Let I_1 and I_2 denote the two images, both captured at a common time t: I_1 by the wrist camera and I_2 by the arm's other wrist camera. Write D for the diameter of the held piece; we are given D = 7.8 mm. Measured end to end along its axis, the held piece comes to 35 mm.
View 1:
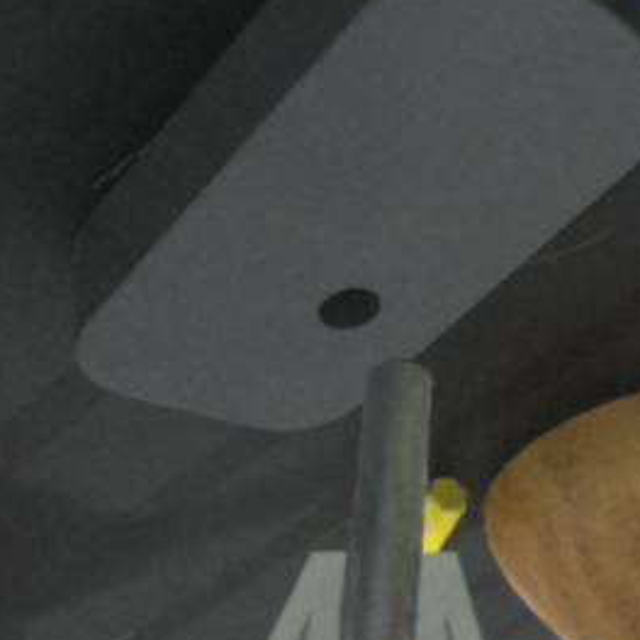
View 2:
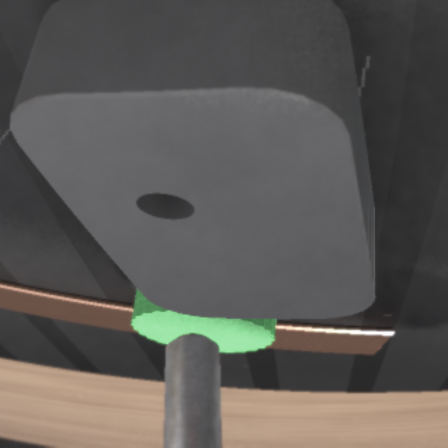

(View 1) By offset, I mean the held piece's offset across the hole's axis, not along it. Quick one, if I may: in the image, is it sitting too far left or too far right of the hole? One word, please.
right
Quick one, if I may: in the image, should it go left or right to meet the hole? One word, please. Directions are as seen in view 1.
left
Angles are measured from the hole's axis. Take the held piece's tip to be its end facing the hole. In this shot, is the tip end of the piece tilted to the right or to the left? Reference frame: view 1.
It's tilted to the right.
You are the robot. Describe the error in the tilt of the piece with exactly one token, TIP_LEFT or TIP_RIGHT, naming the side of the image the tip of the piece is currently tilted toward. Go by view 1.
TIP_RIGHT
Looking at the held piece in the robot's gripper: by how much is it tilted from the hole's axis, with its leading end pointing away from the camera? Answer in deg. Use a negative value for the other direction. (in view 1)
0
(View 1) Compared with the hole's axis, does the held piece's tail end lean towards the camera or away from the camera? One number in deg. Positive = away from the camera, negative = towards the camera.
0
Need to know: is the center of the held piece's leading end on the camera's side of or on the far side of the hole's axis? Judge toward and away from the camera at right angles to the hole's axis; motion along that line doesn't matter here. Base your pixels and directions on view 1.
camera's side
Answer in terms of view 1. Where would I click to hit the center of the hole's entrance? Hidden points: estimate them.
[349, 309]
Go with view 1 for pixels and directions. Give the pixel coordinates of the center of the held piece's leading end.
[399, 369]
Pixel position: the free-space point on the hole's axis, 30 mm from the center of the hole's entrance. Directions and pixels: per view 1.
[396, 499]
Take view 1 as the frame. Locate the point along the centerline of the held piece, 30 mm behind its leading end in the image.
[381, 618]
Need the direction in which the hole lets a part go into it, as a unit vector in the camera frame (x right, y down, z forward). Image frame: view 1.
[-0.28, -0.74, 0.61]
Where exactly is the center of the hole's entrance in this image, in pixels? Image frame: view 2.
[165, 206]
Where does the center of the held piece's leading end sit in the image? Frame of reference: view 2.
[192, 341]
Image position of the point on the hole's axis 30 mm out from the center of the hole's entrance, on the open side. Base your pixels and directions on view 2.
[132, 398]
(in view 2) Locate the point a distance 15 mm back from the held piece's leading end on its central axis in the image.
[192, 430]
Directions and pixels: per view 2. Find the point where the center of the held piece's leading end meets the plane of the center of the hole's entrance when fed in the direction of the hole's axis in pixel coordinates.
[207, 233]
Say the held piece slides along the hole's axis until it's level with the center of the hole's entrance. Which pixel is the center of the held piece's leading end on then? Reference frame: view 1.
[369, 258]
